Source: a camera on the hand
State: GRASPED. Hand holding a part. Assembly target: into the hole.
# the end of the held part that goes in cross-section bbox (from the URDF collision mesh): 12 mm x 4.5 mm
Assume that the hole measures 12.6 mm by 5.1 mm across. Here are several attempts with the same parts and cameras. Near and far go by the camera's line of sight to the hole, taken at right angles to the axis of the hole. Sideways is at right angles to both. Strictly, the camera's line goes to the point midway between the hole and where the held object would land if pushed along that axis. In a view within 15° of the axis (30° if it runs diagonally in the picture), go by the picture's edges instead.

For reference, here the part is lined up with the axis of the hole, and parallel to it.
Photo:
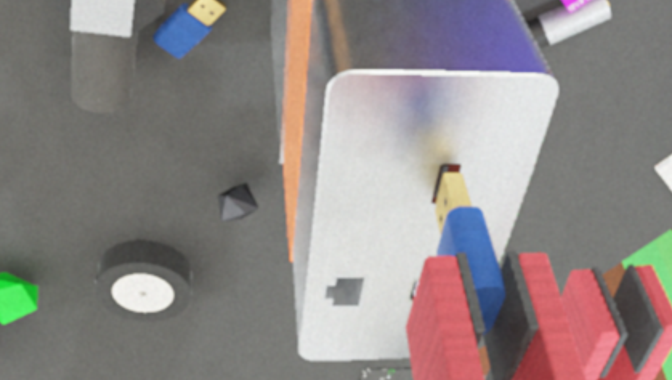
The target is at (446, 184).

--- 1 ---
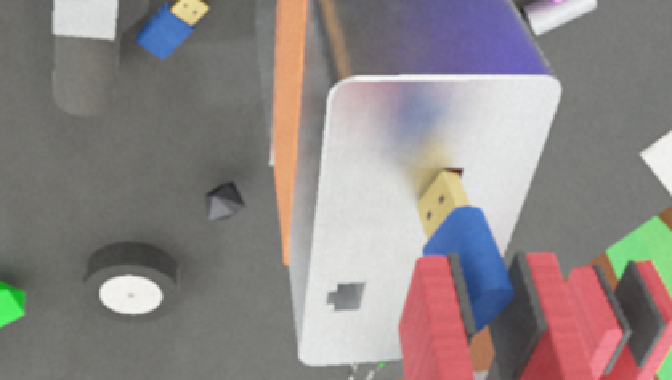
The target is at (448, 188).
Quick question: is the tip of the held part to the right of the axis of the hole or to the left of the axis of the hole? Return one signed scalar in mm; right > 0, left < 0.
-2.6
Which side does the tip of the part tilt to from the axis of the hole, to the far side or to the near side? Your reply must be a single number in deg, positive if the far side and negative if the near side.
-2

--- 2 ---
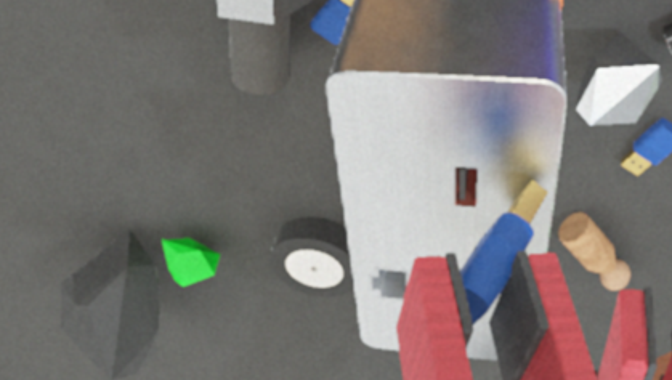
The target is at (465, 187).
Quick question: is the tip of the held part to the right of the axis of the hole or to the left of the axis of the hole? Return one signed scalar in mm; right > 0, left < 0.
14.3
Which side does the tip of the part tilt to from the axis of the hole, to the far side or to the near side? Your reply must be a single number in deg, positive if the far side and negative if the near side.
-1

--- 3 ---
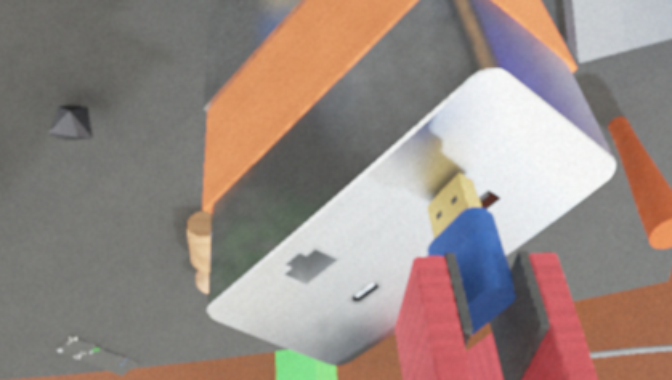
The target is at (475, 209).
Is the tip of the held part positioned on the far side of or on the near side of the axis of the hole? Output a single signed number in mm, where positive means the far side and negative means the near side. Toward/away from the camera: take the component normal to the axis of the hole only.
-9.4
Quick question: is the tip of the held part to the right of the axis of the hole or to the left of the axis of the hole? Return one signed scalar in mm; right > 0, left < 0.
-4.9
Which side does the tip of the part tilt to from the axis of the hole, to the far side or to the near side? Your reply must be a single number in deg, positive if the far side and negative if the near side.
1

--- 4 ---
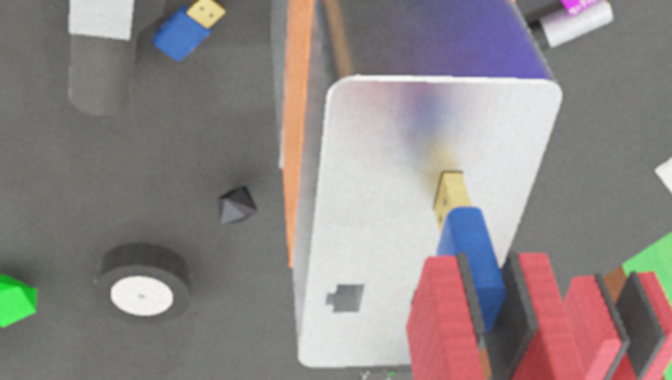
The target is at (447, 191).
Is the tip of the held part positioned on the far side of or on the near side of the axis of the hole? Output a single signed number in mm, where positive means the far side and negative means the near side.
0.1
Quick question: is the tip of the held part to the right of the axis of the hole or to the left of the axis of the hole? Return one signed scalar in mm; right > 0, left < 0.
-0.1

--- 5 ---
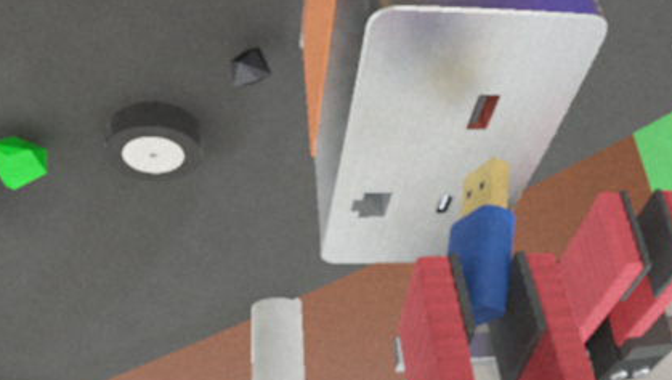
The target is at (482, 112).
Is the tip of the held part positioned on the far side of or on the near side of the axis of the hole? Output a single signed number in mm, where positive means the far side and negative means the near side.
4.8
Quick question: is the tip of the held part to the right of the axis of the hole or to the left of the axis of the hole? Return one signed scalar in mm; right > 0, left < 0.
-1.9
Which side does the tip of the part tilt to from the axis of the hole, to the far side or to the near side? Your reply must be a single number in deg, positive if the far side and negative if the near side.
-1

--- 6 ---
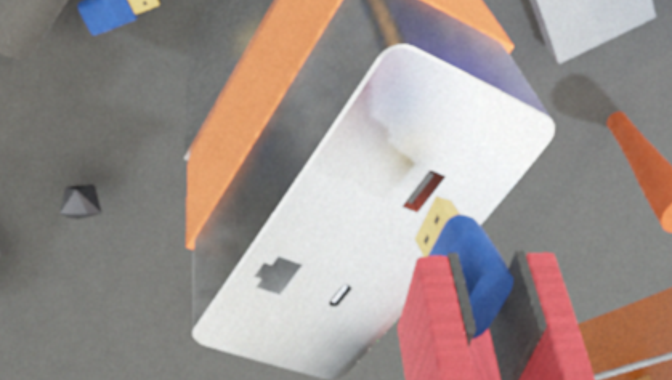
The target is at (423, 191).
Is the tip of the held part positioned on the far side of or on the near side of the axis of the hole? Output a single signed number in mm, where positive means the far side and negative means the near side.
0.2
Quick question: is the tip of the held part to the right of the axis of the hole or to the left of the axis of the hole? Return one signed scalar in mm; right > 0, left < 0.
-0.2
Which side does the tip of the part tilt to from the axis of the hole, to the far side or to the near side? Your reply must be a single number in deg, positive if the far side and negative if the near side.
8
